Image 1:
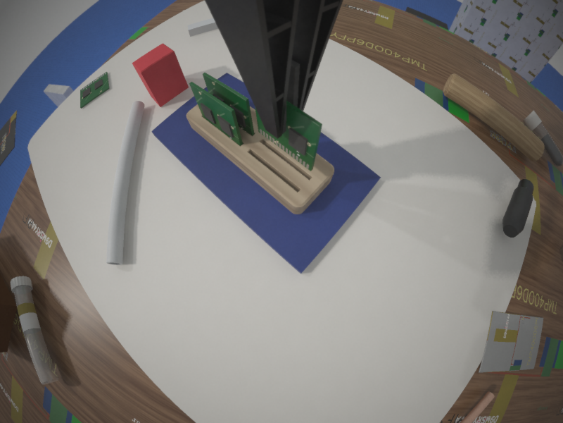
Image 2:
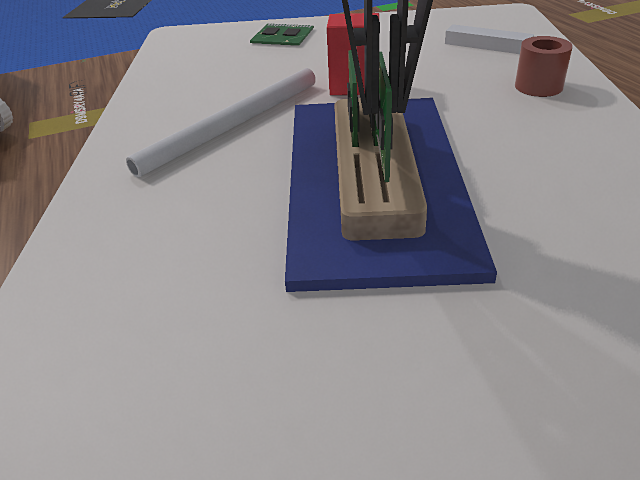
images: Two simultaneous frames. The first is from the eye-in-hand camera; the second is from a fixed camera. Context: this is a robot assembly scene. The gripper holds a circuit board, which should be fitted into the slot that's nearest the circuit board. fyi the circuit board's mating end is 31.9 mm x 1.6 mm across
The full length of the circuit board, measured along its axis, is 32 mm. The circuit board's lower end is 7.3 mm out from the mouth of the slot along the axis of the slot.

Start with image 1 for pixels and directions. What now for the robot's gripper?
It's lined up and straight, so guide it straight in.
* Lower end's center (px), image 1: [284, 149]
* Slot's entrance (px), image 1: [285, 158]
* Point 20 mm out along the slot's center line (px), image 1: [285, 133]
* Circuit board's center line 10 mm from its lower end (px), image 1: [284, 136]
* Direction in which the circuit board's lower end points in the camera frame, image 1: [0.01, 0.33, 0.95]
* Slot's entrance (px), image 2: [382, 175]
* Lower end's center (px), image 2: [382, 157]
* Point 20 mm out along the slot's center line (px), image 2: [383, 125]
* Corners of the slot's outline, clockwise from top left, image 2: [375, 152], [381, 152], [389, 201], [383, 202]
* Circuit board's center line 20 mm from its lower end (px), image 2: [383, 104]
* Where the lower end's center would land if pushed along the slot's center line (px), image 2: [382, 175]
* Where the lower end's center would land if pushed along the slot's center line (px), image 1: [284, 157]

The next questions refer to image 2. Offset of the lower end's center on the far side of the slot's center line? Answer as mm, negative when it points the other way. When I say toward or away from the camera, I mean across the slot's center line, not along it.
0.2

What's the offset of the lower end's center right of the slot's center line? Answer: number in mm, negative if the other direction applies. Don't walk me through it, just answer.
0.0
